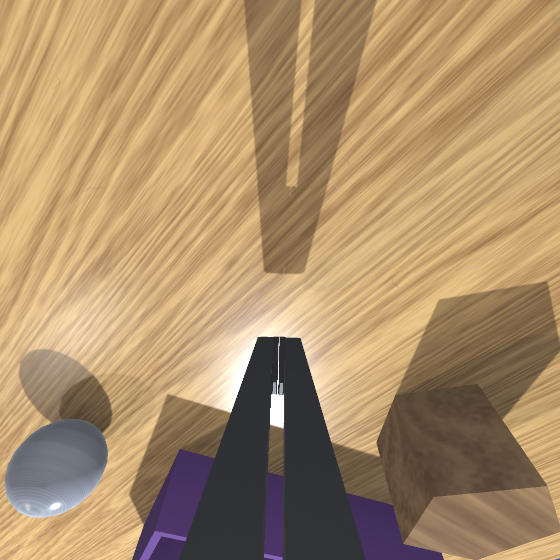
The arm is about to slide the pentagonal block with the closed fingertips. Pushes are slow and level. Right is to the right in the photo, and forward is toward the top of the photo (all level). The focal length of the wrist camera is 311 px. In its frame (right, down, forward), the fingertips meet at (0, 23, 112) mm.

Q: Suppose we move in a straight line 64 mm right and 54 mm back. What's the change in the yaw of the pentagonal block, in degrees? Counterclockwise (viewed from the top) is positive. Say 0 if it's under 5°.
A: 0
